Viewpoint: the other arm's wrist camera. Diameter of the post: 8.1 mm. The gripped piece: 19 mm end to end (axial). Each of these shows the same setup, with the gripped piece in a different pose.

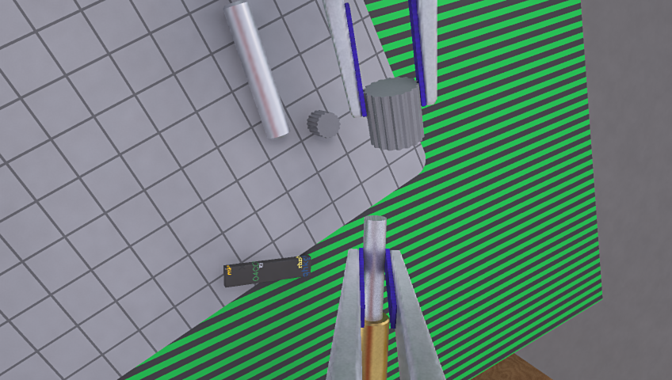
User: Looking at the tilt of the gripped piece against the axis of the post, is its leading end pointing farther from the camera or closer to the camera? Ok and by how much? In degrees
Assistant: farther, 20 deg

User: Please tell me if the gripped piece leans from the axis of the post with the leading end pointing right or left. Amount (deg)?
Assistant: right, 9 deg

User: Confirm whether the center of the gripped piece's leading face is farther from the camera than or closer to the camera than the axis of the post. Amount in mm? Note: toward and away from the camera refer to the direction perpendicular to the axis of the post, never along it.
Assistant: farther, 5 mm

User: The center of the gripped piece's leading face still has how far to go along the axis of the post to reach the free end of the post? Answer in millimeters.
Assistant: 28 mm

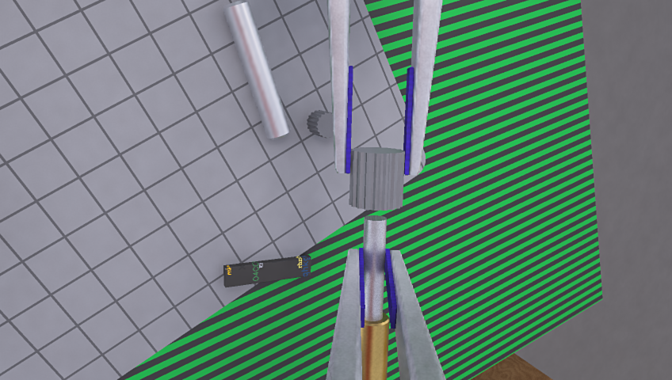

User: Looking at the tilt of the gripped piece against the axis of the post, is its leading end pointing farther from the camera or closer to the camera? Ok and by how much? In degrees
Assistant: 0 deg

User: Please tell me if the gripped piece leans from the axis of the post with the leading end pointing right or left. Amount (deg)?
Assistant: 0 deg

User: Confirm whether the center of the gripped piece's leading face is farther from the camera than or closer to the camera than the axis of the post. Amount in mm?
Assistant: 0 mm

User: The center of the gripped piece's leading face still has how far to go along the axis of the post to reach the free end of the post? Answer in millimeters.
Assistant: 5 mm

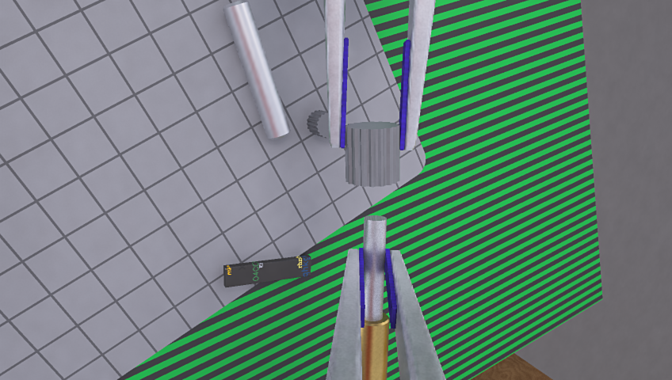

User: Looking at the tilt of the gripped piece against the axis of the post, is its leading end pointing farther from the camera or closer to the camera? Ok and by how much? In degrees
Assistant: farther, 4 deg

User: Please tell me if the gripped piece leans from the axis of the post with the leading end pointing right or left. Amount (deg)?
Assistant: right, 3 deg

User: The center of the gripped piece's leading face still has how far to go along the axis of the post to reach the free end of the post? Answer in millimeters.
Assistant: 14 mm
